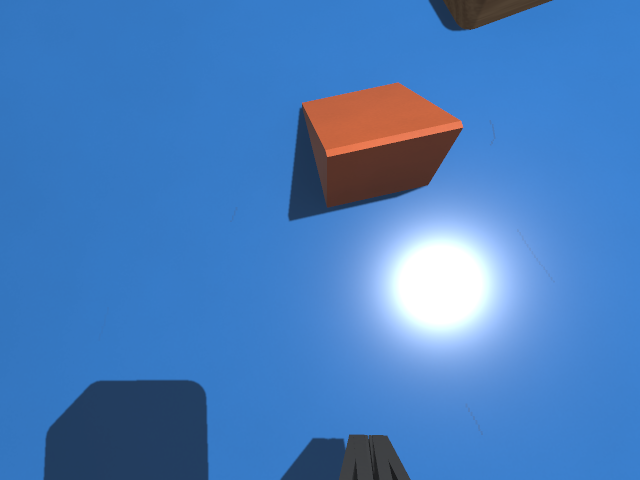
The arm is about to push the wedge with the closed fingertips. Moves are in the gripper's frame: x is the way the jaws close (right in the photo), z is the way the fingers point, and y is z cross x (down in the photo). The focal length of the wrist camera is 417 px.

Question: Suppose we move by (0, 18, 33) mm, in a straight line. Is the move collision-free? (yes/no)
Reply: no
